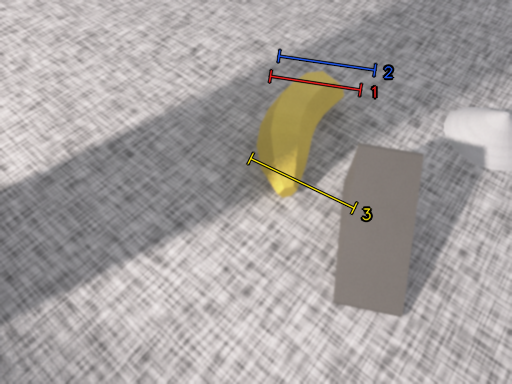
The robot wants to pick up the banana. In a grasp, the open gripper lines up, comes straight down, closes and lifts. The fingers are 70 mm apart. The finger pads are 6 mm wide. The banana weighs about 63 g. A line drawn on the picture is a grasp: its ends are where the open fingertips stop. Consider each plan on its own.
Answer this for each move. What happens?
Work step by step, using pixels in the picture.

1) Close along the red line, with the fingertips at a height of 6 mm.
Open fingertips: (270, 76) and (360, 90)
Way in: clear.
The fingers overlap it by 7 mm from their tips.
They meet a corner or a slope.
That's too steep for friction to hold.
Answer: It slips out as the fingers close.

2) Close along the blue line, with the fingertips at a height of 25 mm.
Open fingertips: (279, 56) and (374, 70)
Way in: clear.
Between the pads: nothing. They close 8 mm to the side of it.
Answer: The fingers miss it, and close on air.
